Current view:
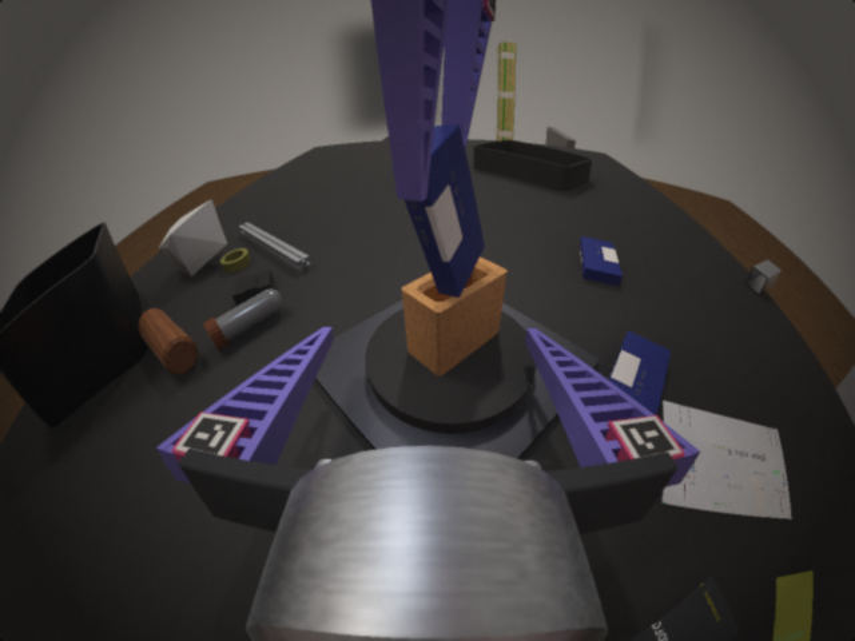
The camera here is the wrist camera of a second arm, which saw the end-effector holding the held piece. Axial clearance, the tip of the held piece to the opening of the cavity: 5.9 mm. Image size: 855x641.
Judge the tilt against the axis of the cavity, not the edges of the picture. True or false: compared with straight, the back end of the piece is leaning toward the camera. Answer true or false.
true
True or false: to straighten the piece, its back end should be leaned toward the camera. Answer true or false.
false
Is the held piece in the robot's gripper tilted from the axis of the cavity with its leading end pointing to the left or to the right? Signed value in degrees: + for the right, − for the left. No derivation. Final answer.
12
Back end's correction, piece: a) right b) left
a
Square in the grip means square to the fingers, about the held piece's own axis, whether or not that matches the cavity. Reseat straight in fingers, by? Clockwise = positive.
-12°
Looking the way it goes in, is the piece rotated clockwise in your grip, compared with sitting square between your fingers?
Yes
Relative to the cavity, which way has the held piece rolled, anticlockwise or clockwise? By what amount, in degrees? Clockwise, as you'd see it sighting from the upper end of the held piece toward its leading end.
20° anticlockwise
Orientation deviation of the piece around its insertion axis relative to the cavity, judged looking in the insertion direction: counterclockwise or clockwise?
counterclockwise
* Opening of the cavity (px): (456, 278)
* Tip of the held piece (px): (462, 268)
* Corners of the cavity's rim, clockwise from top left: (420, 288), (471, 261), (489, 270), (439, 299)
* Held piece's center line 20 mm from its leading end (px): (452, 228)
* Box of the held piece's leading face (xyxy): [437, 243, 485, 298]
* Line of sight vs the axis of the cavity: 56°
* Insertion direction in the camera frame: [0.03, 0.76, 0.65]
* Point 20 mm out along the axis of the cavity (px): (457, 233)
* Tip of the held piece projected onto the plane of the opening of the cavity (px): (462, 281)
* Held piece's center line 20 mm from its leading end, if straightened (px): (464, 220)
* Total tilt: 18°
